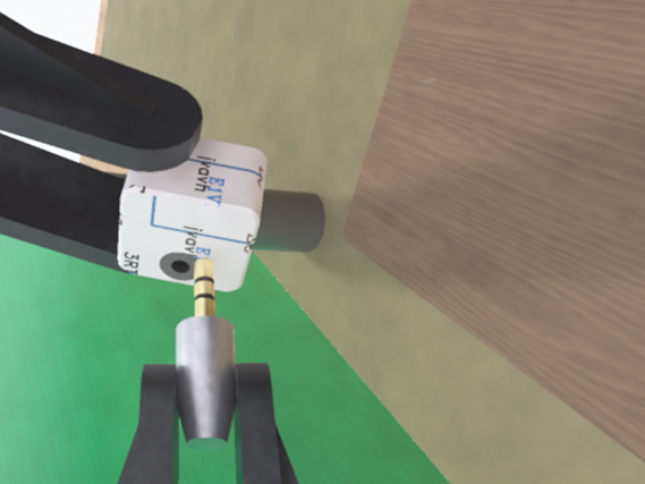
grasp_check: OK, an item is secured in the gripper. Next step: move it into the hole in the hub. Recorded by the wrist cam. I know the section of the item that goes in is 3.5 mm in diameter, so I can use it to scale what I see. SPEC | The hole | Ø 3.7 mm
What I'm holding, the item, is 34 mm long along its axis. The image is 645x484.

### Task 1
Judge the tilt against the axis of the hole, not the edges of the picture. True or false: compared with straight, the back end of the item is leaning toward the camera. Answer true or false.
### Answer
false
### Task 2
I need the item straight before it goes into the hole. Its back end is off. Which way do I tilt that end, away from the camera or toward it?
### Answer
Toward the camera.
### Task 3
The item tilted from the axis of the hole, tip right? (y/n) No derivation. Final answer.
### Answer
No
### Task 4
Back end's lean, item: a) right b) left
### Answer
a
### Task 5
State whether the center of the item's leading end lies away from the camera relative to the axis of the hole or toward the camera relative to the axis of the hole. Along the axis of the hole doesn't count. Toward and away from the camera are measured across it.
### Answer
Toward
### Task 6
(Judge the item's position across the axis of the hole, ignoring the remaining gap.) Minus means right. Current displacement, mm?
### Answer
-4.1 mm
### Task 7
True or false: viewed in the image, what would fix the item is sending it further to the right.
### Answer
False
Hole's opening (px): (180,266)
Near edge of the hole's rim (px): (181,260)
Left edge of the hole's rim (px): (171,264)
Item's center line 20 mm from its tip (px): (205,361)
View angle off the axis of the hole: 50.2 deg
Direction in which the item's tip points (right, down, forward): [0.01, -0.86, 0.52]
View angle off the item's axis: 56.0 deg
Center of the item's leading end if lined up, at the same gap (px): (179,270)
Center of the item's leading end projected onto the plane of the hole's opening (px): (204,258)
